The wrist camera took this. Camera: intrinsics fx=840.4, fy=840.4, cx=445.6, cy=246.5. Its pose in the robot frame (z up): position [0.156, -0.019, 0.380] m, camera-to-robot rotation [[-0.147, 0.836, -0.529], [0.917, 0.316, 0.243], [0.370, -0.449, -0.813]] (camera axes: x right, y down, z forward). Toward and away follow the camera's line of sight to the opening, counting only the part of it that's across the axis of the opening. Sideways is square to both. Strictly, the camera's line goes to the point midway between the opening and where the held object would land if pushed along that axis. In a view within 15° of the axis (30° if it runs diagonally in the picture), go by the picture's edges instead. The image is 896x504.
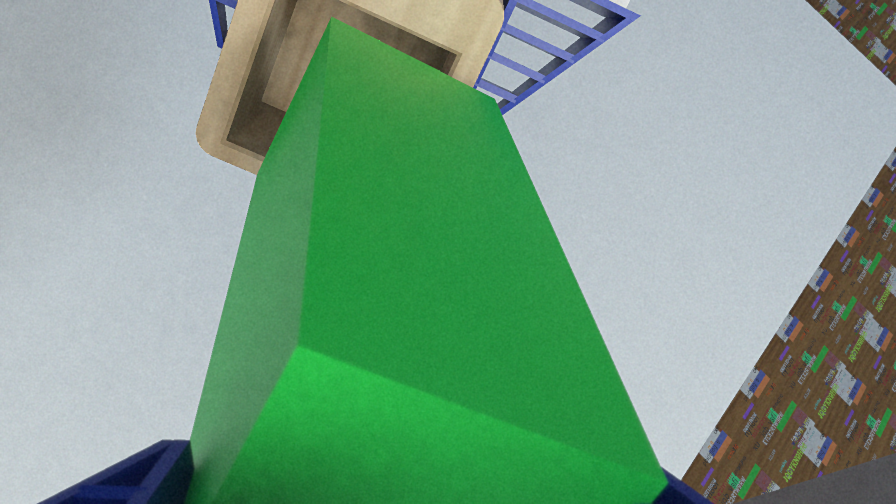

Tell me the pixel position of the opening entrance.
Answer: (337, 99)

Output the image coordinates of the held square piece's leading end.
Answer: (375, 136)

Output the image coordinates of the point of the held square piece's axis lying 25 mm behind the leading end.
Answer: (377, 180)

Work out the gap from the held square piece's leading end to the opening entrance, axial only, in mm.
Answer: 11.5

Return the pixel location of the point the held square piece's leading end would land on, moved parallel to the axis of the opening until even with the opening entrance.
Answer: (380, 122)

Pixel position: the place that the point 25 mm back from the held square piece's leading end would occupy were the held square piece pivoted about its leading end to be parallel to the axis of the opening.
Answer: (360, 174)

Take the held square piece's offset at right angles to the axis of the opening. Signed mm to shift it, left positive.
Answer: 11.7 mm

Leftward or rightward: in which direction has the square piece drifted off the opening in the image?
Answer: Rightward

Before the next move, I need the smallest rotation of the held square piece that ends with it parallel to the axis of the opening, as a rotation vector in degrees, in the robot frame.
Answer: [5, 0, -7]

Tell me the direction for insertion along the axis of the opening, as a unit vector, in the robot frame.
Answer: [-0.84, 0.13, -0.52]

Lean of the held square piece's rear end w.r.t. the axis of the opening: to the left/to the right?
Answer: Right

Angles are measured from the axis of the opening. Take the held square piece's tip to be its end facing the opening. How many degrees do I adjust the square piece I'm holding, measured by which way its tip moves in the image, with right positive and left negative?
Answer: 9°

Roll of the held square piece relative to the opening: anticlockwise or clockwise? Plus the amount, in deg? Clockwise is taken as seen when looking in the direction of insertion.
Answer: 4° clockwise

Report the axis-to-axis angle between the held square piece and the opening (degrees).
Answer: 9
